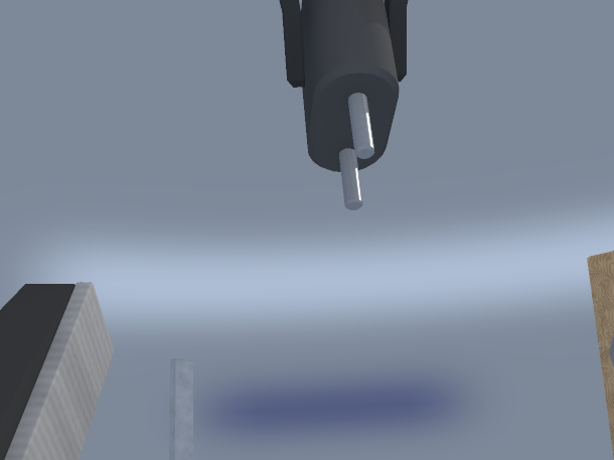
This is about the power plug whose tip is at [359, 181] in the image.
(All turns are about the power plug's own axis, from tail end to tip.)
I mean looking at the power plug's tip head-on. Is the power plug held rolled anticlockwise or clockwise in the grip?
clockwise
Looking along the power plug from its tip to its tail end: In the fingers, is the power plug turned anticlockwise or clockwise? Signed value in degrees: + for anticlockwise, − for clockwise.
-6
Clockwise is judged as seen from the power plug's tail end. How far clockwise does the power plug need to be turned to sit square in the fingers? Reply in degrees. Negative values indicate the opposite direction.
6
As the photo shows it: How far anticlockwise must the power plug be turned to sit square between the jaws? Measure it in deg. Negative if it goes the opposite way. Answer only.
6
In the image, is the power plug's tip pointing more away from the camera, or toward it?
toward
